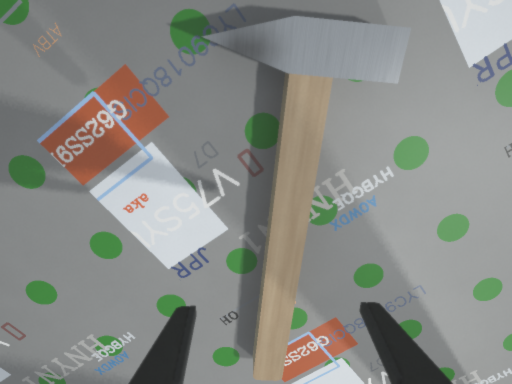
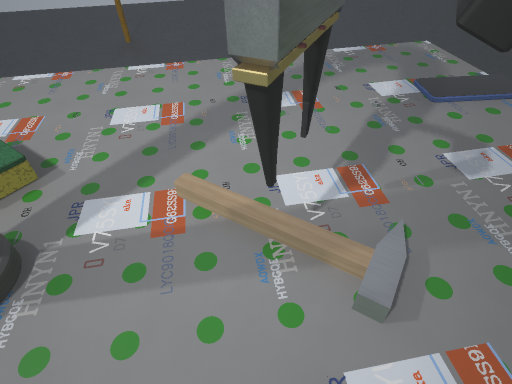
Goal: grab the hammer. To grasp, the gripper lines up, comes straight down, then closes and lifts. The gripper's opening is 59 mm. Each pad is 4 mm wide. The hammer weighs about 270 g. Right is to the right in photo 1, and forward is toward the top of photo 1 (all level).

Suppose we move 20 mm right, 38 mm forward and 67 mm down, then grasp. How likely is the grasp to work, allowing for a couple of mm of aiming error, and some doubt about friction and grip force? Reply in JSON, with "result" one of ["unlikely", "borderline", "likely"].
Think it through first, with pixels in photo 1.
Open fingertips: (249, 154) and (365, 152)
Their height above the table: 8 mm
Way in: clear.
The fingers overlap it by 9 mm from their tips.
Width at the pads: 19 mm
Once gripped, the pads press on it head-on.
Weight: about 270 g
Center of mass: (313, 82), 35 mm horizontally from the middle of where it's gripped
The pads can hold that.
Answer: {"result": "likely"}
